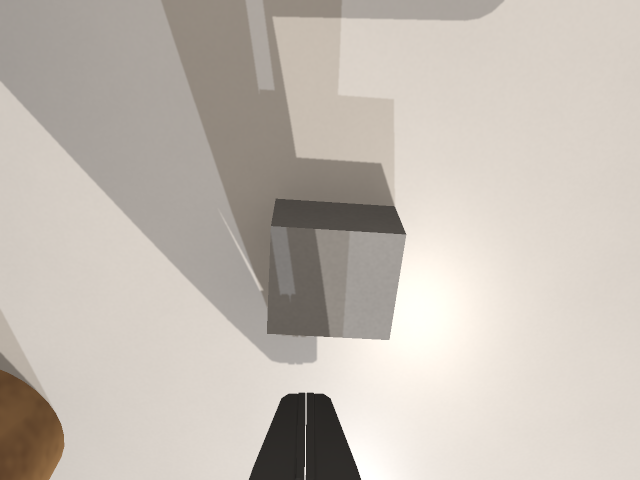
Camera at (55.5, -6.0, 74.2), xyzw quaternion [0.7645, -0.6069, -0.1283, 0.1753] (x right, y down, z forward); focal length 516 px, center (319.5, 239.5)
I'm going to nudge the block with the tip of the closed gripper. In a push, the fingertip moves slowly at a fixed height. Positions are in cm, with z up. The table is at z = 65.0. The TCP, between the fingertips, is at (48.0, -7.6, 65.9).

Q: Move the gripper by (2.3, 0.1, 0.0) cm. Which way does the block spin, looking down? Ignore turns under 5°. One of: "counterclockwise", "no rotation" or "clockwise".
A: no rotation

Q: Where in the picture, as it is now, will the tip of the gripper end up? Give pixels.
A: (325, 310)

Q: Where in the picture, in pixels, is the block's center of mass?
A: (332, 268)

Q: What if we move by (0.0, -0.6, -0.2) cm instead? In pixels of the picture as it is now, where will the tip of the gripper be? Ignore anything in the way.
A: (334, 401)

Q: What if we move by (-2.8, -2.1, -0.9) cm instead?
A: (364, 475)
